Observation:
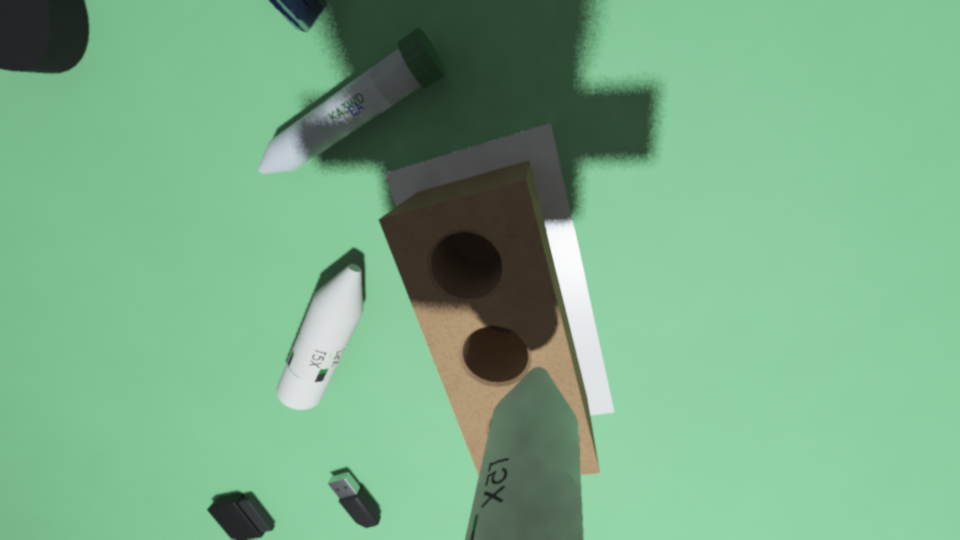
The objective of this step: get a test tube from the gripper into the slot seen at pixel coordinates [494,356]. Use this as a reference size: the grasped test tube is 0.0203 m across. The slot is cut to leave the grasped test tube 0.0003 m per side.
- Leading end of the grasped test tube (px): (539, 374)
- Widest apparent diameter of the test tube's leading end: 19 px
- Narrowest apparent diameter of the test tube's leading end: 15 px
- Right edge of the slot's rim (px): (528, 360)
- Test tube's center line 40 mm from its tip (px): (526, 513)
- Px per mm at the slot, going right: 3.2
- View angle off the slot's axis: 35°
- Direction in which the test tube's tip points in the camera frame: [0.19, -0.42, 0.89]
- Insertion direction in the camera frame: [0.14, -0.38, 0.92]
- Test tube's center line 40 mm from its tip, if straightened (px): (539, 509)
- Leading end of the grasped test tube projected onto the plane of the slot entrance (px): (539, 350)
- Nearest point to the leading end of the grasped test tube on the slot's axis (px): (490, 380)
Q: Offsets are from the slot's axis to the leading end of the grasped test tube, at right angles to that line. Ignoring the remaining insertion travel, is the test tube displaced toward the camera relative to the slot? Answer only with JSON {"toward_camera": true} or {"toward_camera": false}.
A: {"toward_camera": true}
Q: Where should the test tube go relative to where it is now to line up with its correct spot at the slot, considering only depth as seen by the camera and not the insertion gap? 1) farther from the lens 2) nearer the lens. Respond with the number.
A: 1
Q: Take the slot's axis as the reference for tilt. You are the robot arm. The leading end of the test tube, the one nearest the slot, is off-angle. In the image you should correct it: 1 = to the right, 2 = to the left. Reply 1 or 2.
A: 2
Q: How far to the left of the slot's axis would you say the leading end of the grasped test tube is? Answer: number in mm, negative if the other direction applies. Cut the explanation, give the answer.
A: -13.3
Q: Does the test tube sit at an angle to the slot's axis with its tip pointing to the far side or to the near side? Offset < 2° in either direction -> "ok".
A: Near side
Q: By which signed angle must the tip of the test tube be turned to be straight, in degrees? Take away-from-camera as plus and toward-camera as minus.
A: +3°
